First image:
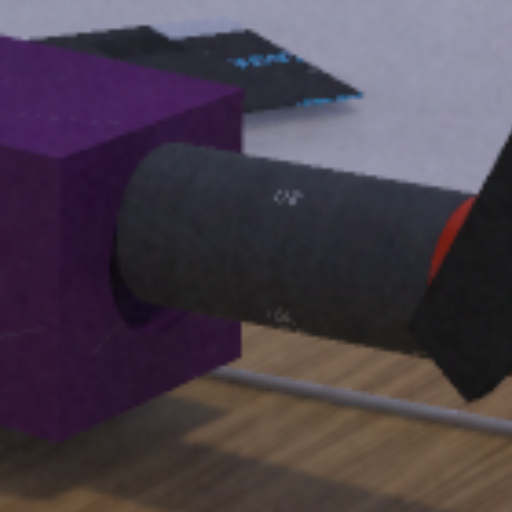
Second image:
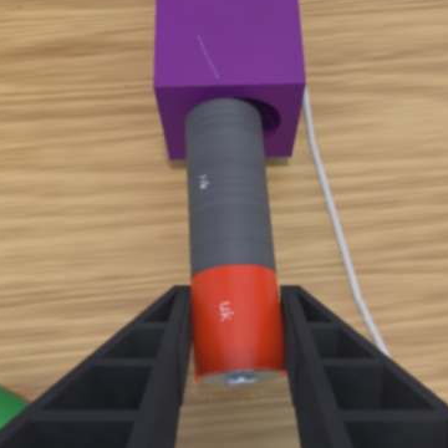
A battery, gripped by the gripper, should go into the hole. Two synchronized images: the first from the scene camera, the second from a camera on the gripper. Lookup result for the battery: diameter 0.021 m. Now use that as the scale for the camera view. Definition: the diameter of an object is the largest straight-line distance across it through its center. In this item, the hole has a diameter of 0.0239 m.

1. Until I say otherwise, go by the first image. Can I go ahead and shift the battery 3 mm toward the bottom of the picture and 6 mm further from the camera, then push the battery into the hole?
Not yet. Tilt the battery's back end 3 degrees toward the bottom of the picture, pivoting on its tip. Then make that move, and guide it straight in.
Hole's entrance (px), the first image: [165, 245]
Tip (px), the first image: [161, 222]
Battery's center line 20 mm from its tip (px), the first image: [290, 246]
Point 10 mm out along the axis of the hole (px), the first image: [227, 260]
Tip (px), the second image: [222, 121]
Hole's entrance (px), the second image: [239, 122]
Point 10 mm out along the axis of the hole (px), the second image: [240, 153]
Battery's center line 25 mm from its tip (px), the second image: [228, 201]
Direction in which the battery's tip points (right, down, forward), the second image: [-0.07, -0.91, 0.40]
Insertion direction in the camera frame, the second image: [-0.03, -0.93, 0.36]
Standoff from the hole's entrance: 3 mm
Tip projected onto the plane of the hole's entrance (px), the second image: [222, 113]
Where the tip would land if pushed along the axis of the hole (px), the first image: [144, 218]
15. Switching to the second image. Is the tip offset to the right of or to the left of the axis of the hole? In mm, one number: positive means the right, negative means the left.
-5
